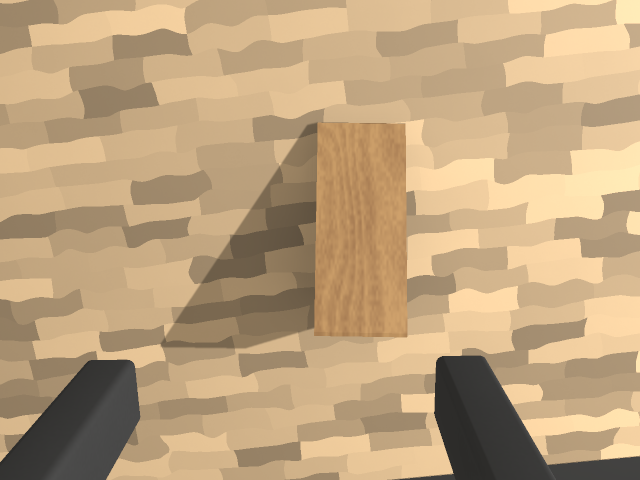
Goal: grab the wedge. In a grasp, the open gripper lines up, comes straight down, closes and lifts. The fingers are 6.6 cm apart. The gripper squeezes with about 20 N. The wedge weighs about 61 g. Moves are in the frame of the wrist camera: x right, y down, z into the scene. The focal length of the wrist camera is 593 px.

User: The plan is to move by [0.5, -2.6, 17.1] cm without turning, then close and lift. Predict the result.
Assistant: A finger hits the wedge on the way in.

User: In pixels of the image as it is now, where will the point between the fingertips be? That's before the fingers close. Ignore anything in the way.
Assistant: [315, 254]
